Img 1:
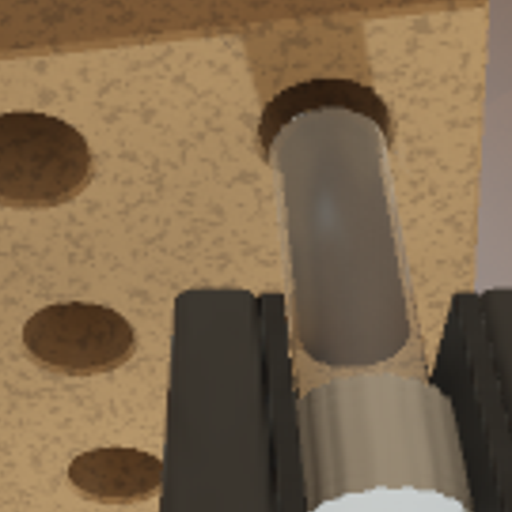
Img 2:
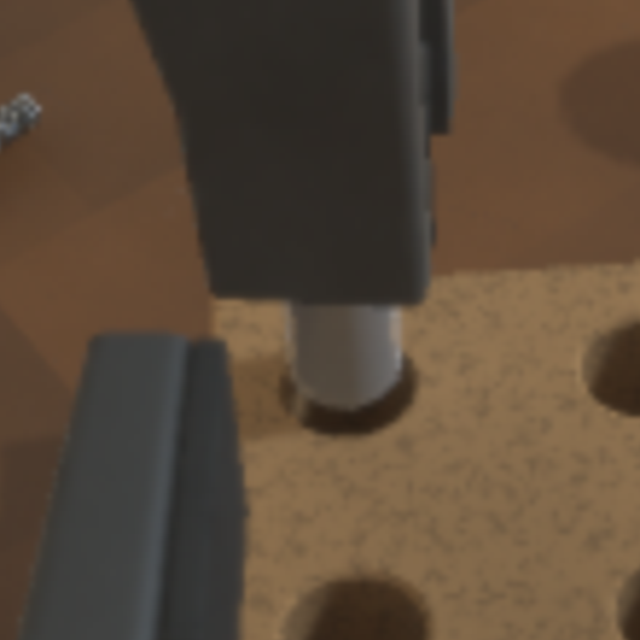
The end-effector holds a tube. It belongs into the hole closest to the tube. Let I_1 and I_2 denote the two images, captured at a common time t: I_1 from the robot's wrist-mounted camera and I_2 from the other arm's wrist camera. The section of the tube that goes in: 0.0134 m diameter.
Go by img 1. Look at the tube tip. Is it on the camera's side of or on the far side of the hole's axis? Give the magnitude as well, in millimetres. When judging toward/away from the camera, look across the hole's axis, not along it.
0 mm

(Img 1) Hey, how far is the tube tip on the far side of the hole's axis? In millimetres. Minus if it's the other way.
0
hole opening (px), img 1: (324, 131)
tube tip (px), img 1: (326, 143)
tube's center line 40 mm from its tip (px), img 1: (369, 432)
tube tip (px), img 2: (345, 371)
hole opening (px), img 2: (348, 384)
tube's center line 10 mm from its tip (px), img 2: (340, 313)
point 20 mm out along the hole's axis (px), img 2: (336, 265)
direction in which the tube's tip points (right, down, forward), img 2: [0.04, 0.77, 0.63]
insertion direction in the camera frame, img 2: [0.04, 0.78, 0.63]
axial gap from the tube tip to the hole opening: 2 mm
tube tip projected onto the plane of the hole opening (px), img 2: (347, 384)
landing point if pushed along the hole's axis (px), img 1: (324, 130)

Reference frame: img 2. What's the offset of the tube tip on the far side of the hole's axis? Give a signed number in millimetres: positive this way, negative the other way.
0
